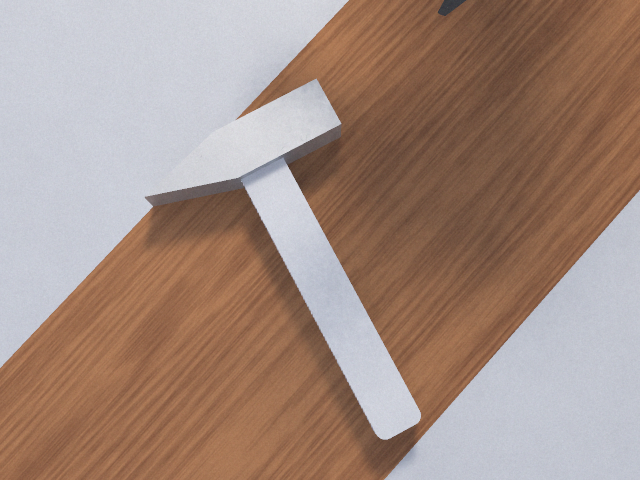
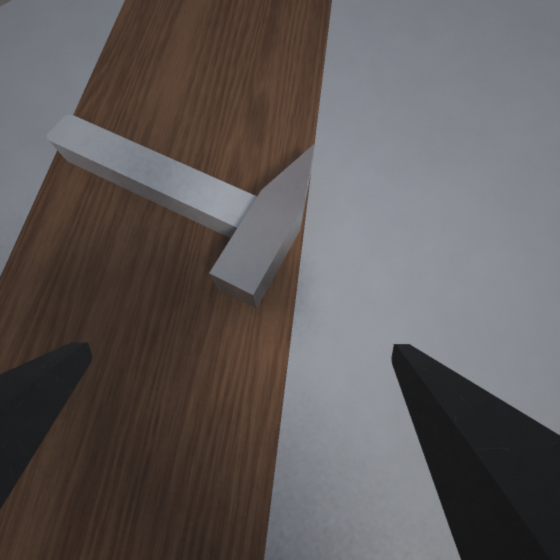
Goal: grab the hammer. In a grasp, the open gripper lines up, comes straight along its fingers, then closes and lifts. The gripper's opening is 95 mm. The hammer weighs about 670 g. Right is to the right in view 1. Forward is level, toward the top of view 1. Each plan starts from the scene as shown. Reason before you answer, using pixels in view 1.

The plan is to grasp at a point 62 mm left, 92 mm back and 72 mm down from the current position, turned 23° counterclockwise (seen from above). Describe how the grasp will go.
Open fingertips: (157, 155) and (326, 191)
Their height above the table: 34 mm
Way in: clear.
Between the pads: nothing. They close 2 mm short of it.
Answer: The fingers miss it, and close on air.

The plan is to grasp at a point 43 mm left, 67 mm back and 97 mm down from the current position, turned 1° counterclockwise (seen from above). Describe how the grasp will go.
Open fingertips: (211, 94) and (347, 185)
Their height above the table: 9 mm
Way in: clear.
The fingers overlap it by 32 mm from their tips.
Width at the pads: 43 mm
Once gripped, the pads press on it head-on.
Weight: about 670 g
Center of mass: (263, 158)
The pads can hold that.
Answer: It's held firmly, and lifts cleanly.
